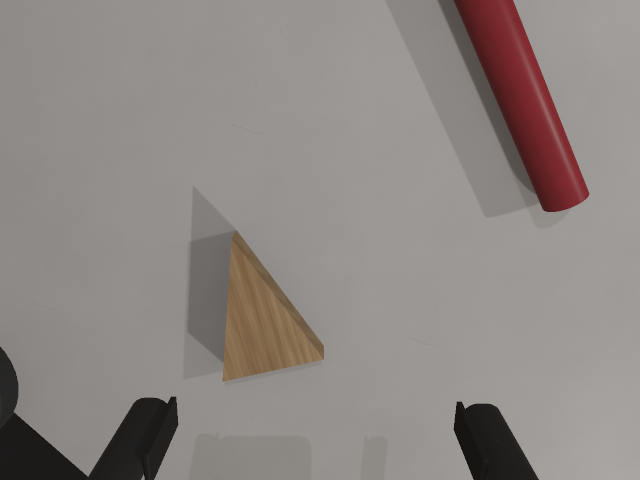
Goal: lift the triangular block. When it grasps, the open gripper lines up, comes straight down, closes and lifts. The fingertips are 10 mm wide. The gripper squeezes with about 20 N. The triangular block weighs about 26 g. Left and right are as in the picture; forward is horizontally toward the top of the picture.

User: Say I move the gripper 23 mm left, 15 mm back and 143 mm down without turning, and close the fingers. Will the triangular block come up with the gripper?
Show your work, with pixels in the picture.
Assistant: Open fingertips: (211, 281) and (349, 283)
Their height above the table: 6 mm
Way in: clear.
The fingers overlap it by 11 mm from their tips.
Width at the pads: 23 mm
Once gripped, the pads press on it about 20° from head-on.
Weight: about 26 g
Center of mass: (261, 322), 25 mm horizontally from the middle of where it's gripped
The pads can hold that.
Answer: Yes.

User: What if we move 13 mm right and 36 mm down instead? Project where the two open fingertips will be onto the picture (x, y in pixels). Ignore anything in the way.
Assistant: (241, 349) and (464, 352)
